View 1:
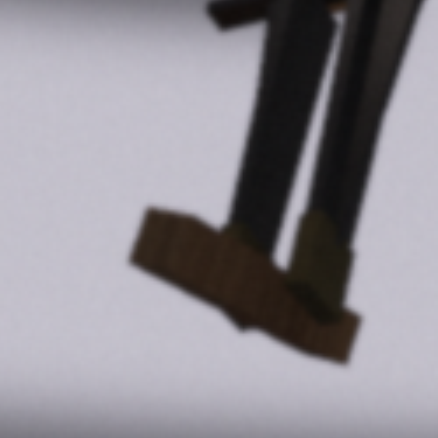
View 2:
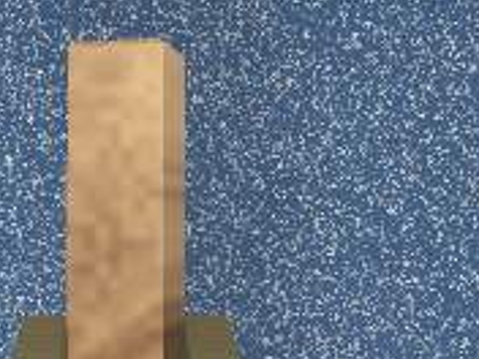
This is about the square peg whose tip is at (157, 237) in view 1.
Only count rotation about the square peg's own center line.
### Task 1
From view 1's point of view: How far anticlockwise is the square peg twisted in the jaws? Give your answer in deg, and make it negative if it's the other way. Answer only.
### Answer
-16
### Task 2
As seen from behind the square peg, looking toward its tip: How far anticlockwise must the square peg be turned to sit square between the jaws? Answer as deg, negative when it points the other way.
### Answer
-16
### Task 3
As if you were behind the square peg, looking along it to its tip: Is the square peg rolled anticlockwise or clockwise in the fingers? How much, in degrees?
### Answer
16 deg anticlockwise
